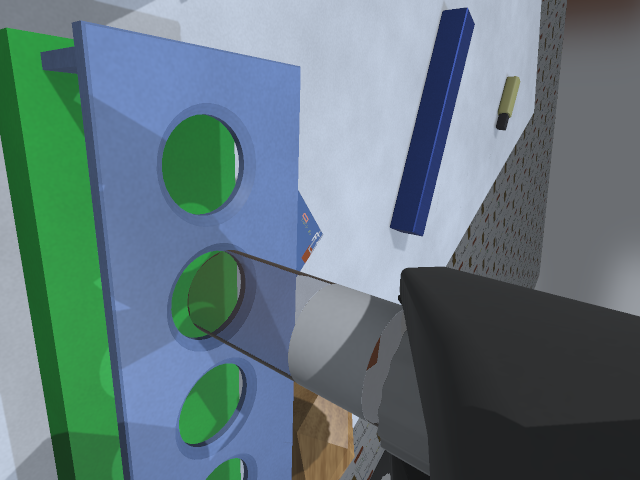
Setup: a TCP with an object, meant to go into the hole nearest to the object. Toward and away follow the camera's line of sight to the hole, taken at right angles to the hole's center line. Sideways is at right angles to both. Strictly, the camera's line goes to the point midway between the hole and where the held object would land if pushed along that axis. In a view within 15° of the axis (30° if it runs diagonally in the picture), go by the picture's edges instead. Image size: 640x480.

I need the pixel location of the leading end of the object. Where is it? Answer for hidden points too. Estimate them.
x=221, y=290
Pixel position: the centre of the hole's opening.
x=216, y=297
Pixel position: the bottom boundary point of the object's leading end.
x=204, y=326
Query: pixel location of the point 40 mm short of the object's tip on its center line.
x=387, y=362
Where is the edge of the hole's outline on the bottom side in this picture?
x=196, y=341
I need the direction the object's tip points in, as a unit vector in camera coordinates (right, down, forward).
[-0.79, -0.21, 0.58]
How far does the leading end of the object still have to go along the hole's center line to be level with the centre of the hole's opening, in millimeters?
0.3 mm
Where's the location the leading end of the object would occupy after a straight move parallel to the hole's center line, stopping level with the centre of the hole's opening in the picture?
x=220, y=290
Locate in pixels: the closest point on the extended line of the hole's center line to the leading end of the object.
x=217, y=297
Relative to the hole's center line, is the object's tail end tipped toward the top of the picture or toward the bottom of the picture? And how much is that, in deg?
down, 1 degree
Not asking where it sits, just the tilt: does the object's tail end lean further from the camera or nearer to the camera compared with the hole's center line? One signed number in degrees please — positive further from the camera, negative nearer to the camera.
0
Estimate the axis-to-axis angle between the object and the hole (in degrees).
1 degree
